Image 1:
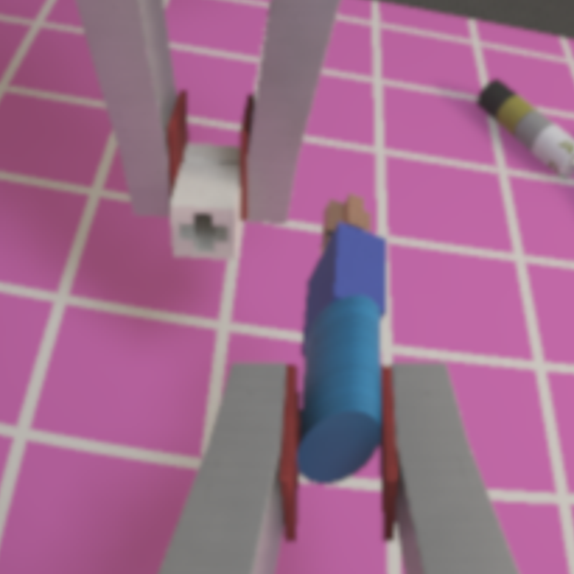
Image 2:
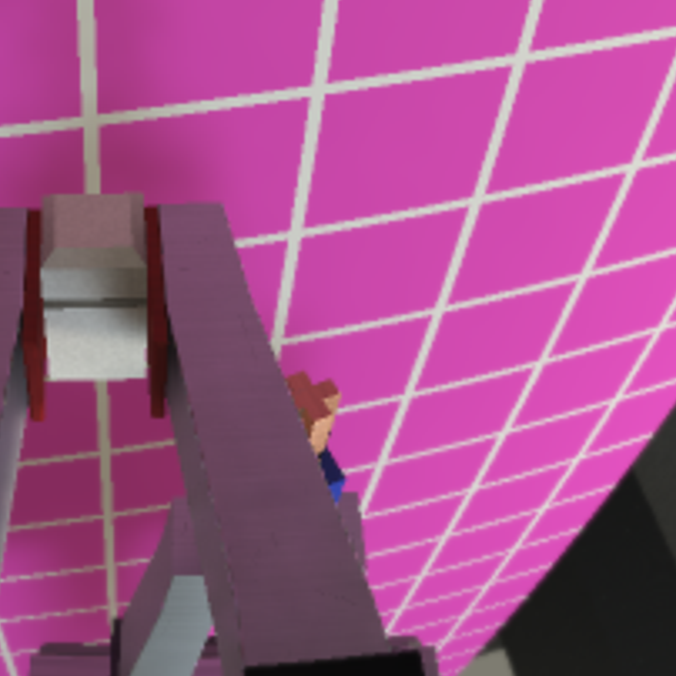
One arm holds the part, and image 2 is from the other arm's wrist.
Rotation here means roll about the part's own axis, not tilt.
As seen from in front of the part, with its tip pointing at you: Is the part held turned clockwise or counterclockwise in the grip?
counterclockwise
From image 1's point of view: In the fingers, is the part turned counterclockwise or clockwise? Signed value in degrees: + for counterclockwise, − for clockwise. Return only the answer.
-23
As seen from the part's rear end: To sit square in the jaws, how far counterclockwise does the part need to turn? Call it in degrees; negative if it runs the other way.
+23
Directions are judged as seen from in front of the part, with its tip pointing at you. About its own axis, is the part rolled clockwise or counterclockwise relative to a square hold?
counterclockwise
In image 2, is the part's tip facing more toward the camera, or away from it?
toward
